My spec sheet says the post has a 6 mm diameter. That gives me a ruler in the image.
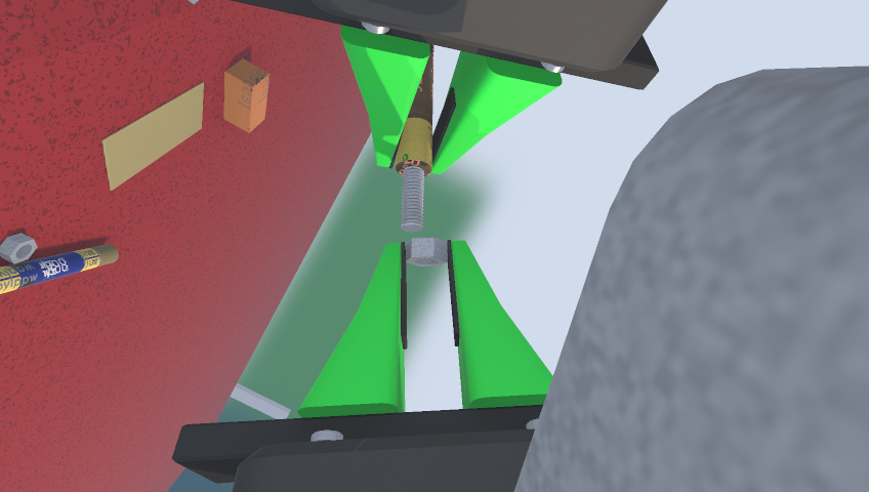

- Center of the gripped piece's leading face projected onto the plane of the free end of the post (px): (426, 228)
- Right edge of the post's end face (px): (423, 228)
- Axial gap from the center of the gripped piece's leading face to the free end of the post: 3.8 mm

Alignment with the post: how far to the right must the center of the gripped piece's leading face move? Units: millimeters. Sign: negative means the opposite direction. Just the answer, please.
-3.9

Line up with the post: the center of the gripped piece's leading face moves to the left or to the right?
Left
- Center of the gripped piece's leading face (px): (426, 242)

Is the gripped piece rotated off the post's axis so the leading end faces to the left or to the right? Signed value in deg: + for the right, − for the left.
0
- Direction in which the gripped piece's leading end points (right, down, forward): [0.02, -0.96, 0.28]

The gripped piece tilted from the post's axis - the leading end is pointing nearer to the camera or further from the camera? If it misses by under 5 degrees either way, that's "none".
none
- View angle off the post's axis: 68 degrees
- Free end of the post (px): (411, 228)

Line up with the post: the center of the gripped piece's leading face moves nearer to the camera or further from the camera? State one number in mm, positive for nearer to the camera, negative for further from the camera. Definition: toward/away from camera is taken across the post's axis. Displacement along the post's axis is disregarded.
0.0
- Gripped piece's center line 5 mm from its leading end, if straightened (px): (426, 261)
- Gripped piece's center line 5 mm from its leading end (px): (426, 261)
